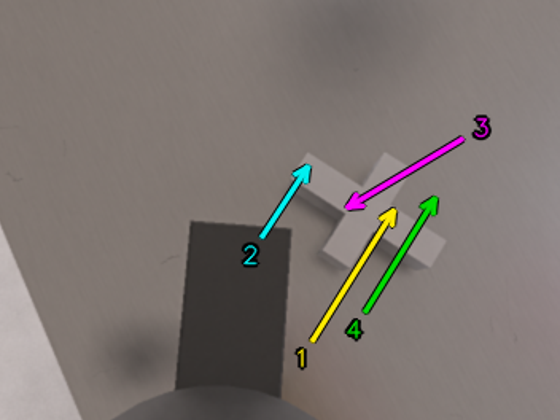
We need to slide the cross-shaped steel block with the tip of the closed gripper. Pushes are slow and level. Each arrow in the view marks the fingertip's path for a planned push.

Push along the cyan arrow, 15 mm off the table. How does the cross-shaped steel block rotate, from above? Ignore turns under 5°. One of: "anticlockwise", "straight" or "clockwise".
clockwise
